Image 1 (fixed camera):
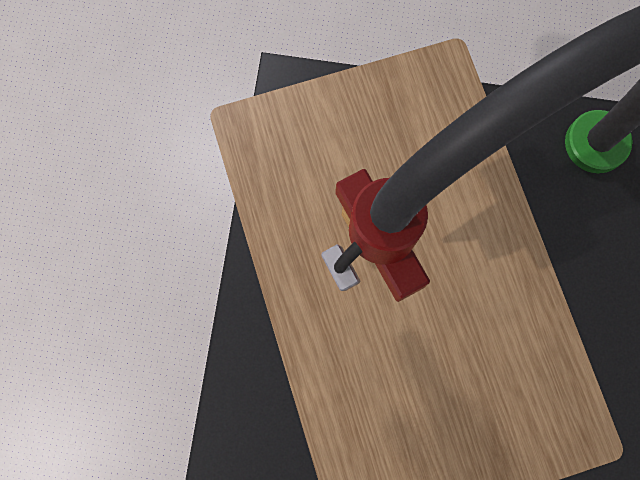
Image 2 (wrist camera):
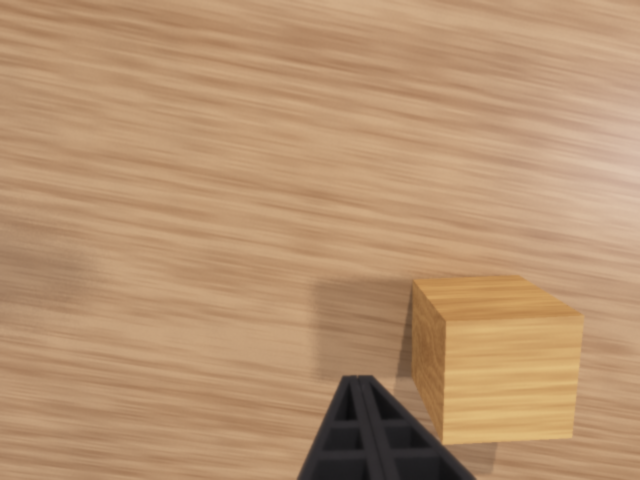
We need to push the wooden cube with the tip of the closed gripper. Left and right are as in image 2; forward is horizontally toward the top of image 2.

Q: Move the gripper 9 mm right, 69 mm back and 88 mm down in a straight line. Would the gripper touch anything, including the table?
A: No
